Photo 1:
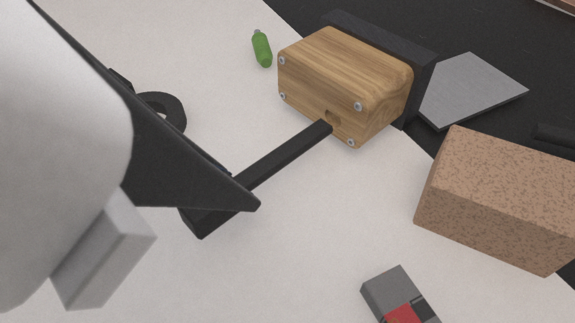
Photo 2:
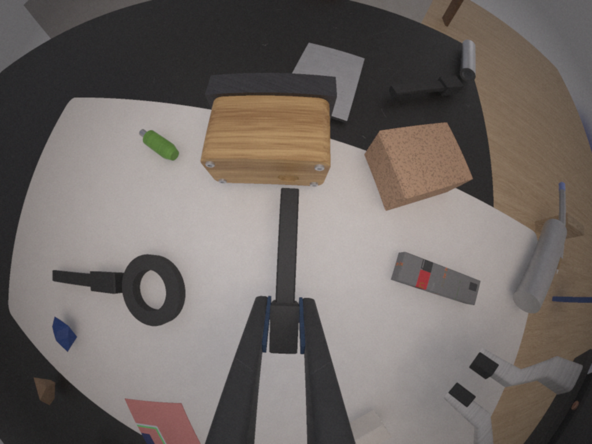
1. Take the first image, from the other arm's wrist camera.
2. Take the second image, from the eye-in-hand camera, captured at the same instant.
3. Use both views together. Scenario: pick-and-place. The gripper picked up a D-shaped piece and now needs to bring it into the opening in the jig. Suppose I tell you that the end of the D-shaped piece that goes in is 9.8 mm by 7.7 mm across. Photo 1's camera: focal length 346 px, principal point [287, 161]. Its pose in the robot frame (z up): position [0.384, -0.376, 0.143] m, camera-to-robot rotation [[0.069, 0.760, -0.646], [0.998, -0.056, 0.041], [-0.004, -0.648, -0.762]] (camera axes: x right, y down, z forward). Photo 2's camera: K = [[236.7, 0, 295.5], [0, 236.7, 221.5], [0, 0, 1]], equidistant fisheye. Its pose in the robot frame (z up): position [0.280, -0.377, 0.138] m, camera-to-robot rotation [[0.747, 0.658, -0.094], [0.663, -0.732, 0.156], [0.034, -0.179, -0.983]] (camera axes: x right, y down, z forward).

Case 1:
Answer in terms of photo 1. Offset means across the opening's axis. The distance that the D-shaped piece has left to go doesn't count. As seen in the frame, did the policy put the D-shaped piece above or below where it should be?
Below
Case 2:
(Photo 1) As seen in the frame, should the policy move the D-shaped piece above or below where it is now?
Above
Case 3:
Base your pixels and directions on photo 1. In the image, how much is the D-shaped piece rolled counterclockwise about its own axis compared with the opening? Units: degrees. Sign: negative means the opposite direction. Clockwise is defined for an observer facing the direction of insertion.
0
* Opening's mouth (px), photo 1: [332, 118]
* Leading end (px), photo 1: [325, 125]
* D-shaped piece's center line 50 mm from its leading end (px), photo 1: [251, 177]
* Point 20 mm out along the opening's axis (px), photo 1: [305, 137]
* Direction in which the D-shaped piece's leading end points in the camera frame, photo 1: [0.73, -0.52, 0.45]
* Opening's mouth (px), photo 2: [288, 178]
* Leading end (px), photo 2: [290, 189]
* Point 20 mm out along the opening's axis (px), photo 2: [286, 214]
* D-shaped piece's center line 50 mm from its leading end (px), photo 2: [285, 286]
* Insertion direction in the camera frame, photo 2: [0.04, -0.98, 0.18]
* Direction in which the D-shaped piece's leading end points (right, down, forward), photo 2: [0.04, -0.98, 0.19]
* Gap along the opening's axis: 7 mm
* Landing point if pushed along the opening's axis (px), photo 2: [290, 178]
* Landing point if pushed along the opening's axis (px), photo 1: [334, 119]
